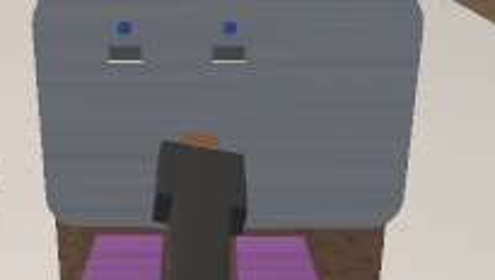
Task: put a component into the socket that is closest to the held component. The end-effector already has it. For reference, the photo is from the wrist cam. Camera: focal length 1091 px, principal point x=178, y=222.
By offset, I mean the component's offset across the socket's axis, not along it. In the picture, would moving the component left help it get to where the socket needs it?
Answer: No
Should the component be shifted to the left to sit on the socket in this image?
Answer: No
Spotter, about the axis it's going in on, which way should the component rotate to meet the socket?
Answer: Counterclockwise
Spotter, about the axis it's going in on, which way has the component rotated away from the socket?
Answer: Clockwise
